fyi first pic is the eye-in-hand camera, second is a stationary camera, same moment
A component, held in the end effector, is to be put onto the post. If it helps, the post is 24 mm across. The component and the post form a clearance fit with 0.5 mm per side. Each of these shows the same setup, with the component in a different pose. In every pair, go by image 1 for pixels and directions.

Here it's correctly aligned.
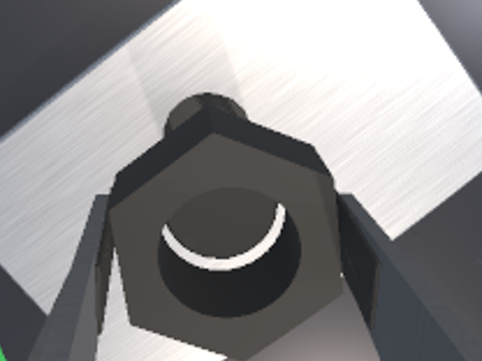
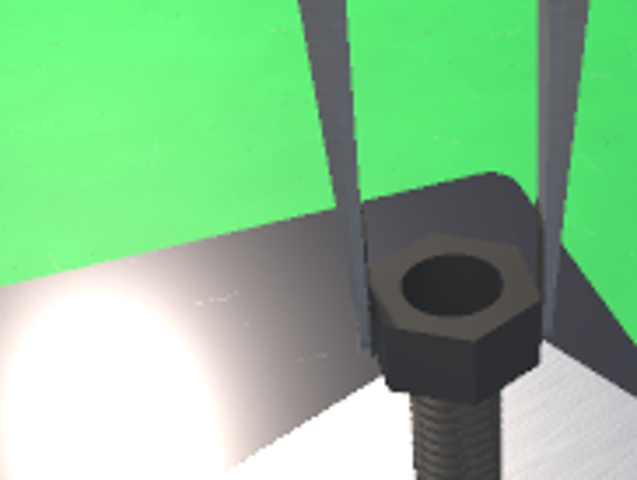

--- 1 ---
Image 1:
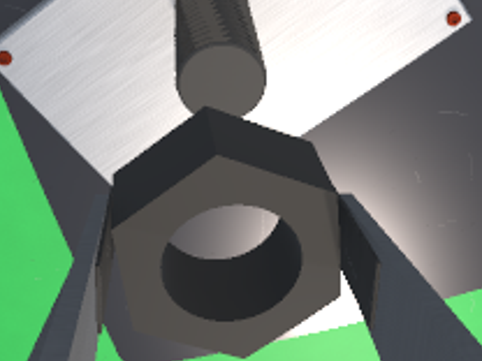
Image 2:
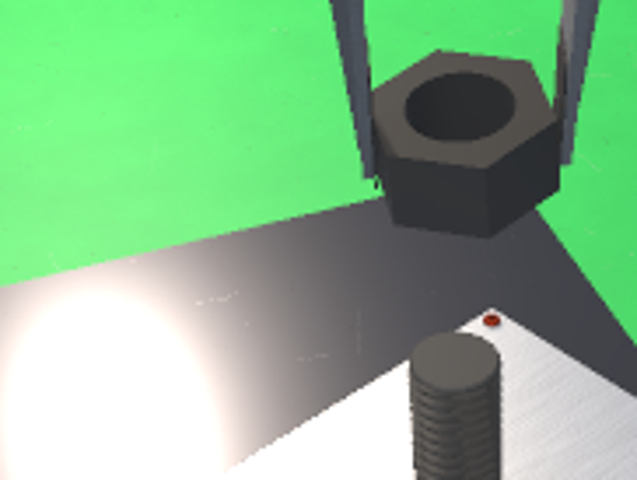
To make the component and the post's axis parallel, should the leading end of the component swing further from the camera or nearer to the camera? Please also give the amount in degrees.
nearer, 5.1 degrees
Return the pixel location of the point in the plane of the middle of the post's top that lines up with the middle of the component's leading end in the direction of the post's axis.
(207, 81)
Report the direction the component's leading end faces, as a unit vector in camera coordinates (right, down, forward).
[-0.05, -0.35, 0.93]
